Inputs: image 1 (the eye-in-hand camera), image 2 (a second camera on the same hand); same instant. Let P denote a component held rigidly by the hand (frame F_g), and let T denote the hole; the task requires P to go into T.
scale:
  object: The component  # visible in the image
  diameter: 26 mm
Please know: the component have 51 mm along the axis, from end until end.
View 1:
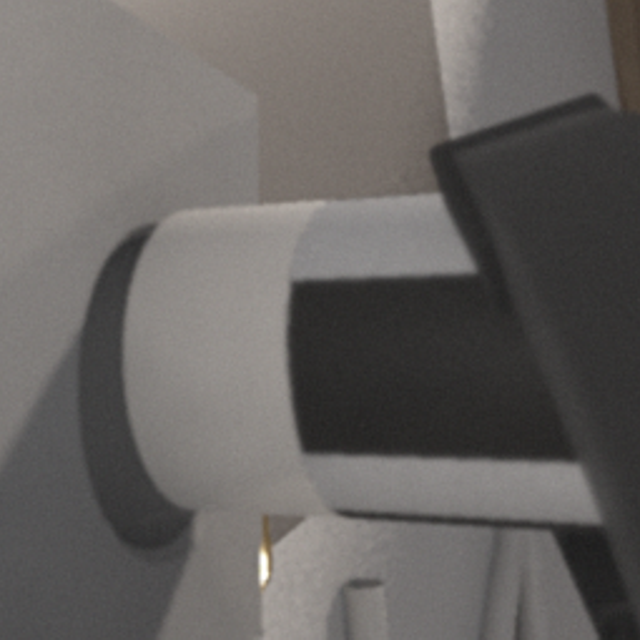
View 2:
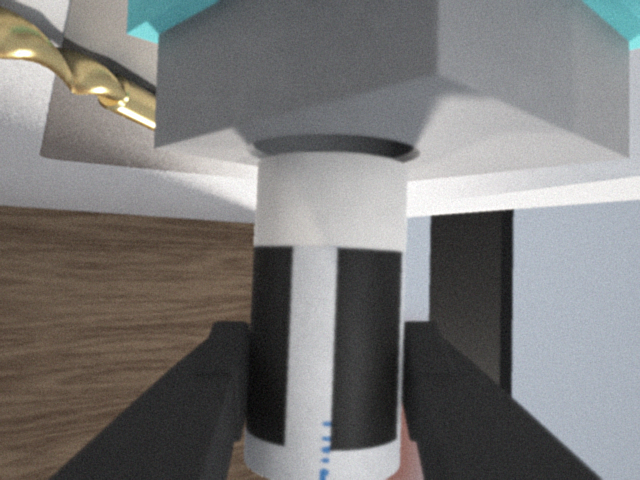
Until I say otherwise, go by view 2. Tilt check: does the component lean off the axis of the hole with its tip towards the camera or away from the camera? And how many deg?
1° away

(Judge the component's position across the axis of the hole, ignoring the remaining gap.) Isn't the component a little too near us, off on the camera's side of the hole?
No

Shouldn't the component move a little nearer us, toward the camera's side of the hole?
Yes

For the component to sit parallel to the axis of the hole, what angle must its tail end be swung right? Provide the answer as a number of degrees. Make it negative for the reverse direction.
1
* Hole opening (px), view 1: (164, 387)
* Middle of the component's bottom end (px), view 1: (192, 355)
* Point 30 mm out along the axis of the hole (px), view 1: (508, 381)
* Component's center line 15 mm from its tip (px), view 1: (350, 354)
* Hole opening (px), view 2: (333, 153)
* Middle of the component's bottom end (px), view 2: (332, 165)
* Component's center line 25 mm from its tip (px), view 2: (327, 310)
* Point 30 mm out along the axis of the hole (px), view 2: (328, 335)
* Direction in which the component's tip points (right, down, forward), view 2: [0.04, -1.00, 0.06]
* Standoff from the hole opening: 1.3 mm
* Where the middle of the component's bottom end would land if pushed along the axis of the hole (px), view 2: (333, 158)
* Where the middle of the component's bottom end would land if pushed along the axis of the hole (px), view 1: (180, 356)

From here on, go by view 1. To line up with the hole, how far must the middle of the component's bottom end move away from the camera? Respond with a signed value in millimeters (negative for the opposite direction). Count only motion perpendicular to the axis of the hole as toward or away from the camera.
-3.2

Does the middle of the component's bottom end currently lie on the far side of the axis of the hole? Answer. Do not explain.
Yes
